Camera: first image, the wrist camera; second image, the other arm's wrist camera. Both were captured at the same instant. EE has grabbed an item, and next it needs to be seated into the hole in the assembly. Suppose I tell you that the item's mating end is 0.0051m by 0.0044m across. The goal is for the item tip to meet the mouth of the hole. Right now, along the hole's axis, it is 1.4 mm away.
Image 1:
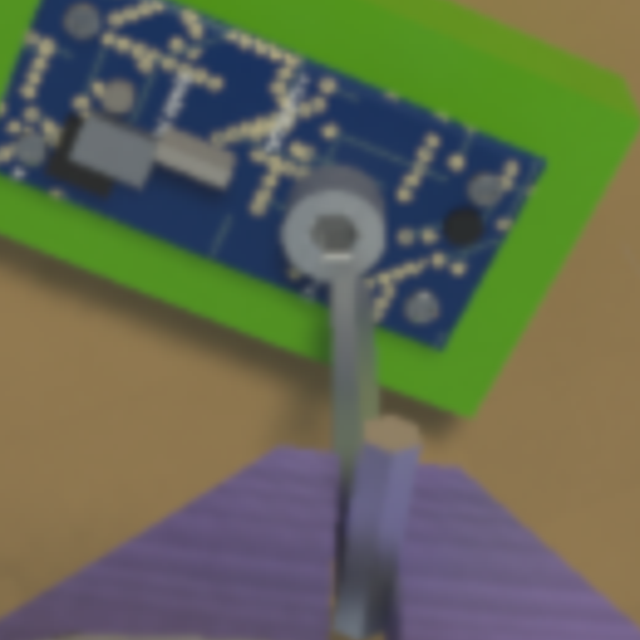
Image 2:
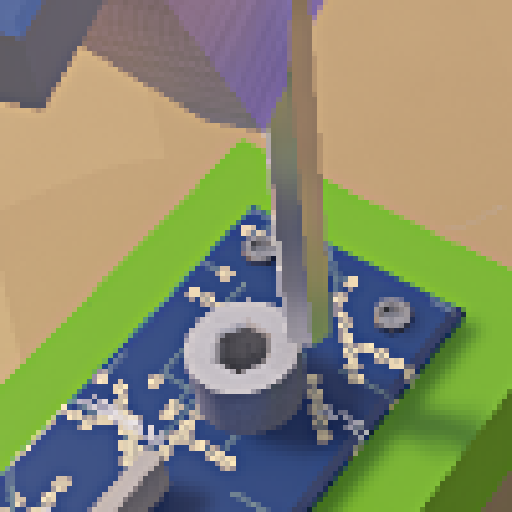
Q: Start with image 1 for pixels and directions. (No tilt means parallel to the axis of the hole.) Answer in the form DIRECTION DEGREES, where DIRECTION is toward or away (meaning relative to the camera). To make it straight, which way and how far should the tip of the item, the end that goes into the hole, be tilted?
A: away 2.2

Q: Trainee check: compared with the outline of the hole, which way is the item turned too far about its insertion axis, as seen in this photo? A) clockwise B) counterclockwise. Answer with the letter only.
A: B

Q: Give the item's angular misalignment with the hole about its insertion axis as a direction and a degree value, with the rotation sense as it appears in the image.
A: anticlockwise 17.5 deg

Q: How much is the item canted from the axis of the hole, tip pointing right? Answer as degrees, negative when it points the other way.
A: -1.5

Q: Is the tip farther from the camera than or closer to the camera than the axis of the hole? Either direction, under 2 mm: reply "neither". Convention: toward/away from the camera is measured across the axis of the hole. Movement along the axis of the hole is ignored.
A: farther

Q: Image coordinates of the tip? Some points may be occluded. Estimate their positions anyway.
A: (350, 291)

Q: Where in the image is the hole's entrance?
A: (333, 236)

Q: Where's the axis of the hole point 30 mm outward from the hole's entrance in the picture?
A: (329, 377)

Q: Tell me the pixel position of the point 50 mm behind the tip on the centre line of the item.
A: (362, 589)

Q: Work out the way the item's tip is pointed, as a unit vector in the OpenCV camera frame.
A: [-0.02, -0.39, 0.92]

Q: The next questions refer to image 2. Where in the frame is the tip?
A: (307, 329)

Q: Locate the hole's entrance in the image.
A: (242, 346)

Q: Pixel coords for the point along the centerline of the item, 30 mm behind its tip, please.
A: (290, 116)

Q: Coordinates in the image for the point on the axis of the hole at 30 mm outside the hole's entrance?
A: (200, 142)

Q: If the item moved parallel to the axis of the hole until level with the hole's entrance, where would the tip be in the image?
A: (308, 337)

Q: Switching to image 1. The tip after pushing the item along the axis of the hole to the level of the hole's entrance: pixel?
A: (350, 285)
